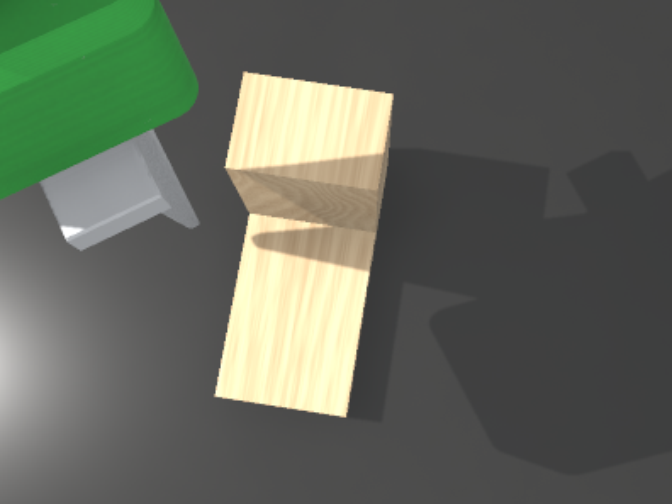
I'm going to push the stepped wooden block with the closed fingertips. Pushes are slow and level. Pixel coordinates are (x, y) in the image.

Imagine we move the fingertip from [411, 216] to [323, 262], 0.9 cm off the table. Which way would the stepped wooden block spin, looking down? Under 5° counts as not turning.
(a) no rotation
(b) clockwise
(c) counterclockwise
b
